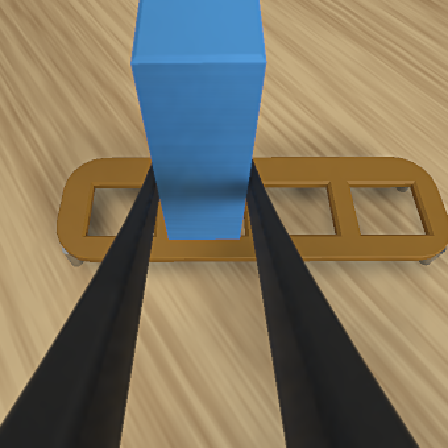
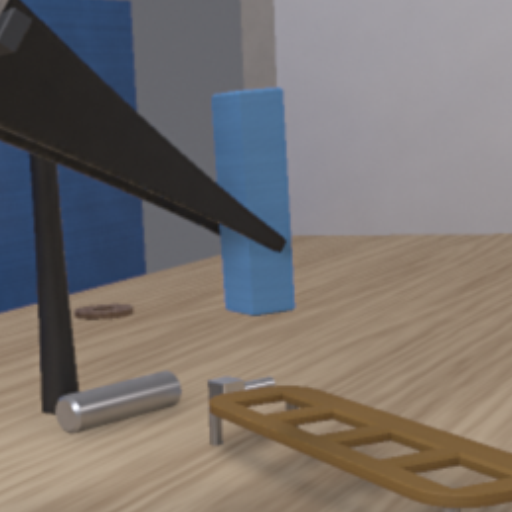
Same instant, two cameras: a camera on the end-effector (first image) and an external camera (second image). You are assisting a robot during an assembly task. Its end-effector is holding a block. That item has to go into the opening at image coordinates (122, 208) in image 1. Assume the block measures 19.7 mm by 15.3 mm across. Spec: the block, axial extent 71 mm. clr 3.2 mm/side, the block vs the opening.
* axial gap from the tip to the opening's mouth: 40 mm
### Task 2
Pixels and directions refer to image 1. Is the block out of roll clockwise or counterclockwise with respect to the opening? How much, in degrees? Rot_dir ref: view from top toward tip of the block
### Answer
0°
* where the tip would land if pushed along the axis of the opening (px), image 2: [264, 428]
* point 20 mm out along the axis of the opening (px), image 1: [113, 183]
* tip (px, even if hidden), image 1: [204, 215]
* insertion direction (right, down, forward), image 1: [0.00, 0.59, 0.81]
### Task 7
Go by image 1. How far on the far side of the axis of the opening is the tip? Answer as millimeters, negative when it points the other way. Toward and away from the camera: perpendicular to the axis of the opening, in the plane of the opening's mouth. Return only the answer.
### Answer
-29
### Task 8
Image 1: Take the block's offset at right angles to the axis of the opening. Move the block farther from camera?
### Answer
Yes
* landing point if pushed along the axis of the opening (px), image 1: [203, 262]
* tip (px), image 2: [259, 311]
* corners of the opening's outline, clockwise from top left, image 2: [231, 399], [282, 391], [319, 404], [265, 413]
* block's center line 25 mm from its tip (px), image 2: [255, 235]
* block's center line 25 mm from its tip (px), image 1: [202, 171]
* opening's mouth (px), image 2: [274, 402]
